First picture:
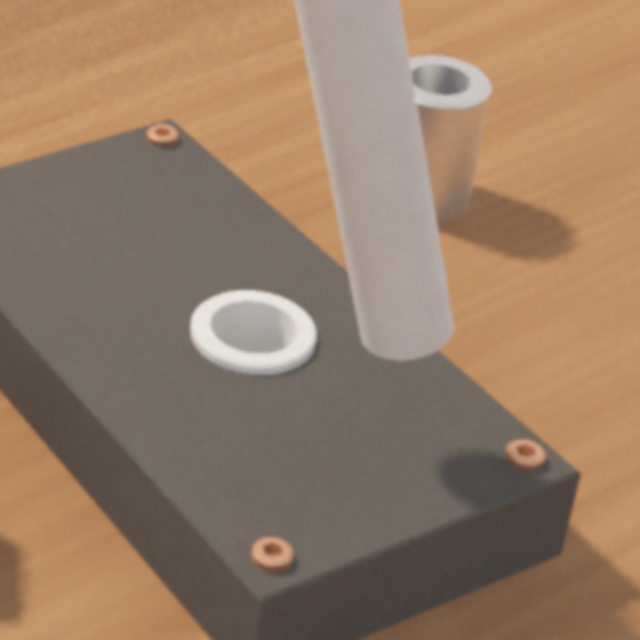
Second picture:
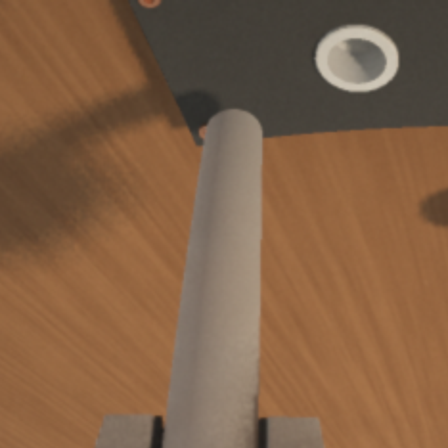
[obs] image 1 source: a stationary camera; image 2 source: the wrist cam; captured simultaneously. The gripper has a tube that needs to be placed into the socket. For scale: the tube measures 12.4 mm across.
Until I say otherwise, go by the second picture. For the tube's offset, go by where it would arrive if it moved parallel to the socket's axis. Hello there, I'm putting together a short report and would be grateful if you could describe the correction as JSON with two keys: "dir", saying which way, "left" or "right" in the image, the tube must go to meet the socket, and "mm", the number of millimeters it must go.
{"dir": "right", "mm": 25}

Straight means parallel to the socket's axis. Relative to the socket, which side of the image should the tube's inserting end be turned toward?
Right

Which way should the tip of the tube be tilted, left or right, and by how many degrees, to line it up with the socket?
Right, 5 degrees

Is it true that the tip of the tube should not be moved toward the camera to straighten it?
No

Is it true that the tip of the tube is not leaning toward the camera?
Yes

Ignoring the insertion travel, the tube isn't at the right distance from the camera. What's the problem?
It's too far from the camera.

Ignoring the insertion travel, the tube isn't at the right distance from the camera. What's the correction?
Bring it closer to the camera.

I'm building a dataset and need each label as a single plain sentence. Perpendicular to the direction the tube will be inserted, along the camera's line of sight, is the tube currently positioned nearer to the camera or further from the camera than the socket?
It is positioned further from the camera.
